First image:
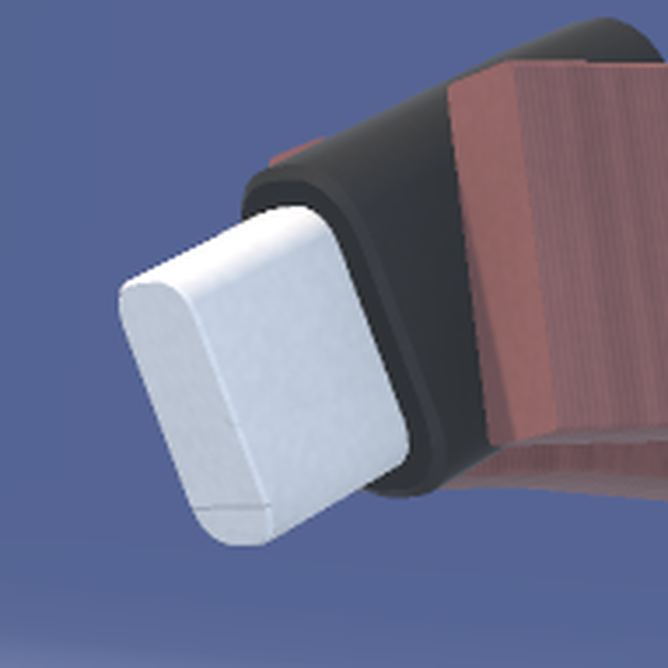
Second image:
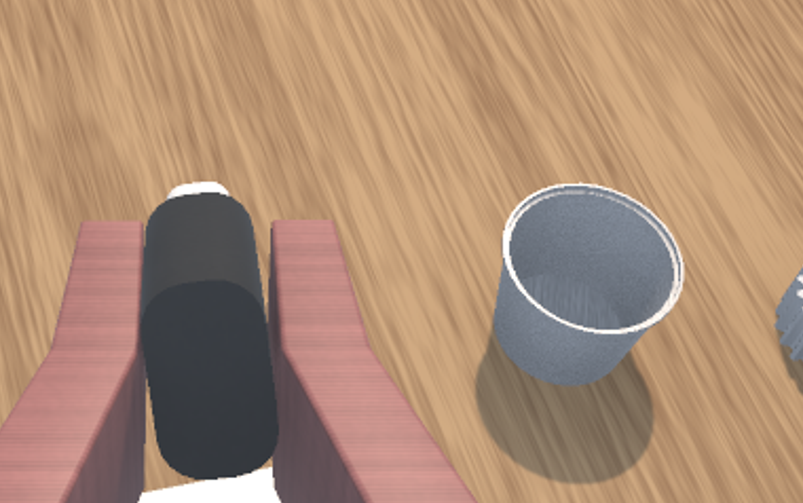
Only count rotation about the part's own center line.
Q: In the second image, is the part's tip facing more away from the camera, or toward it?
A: away

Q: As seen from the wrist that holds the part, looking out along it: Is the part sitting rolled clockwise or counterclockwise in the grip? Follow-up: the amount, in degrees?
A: 7° counterclockwise

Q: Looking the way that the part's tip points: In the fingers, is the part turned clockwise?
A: no

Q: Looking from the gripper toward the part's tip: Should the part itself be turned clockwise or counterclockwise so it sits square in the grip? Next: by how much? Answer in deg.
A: 7° clockwise

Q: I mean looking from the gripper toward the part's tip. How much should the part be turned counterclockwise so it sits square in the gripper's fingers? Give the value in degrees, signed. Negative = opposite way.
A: -7
